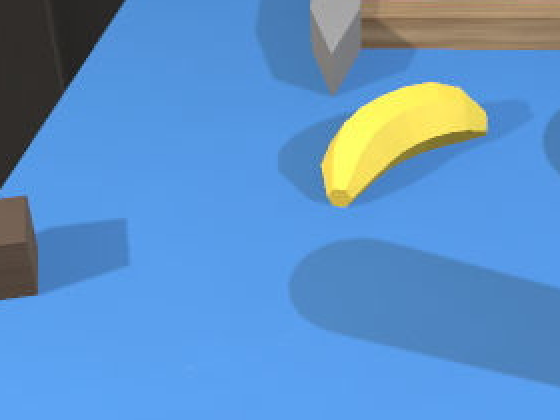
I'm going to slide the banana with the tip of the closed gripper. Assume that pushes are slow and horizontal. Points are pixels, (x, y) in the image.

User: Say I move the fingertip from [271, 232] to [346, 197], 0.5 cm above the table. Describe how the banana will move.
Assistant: It slides along with almost no turn.
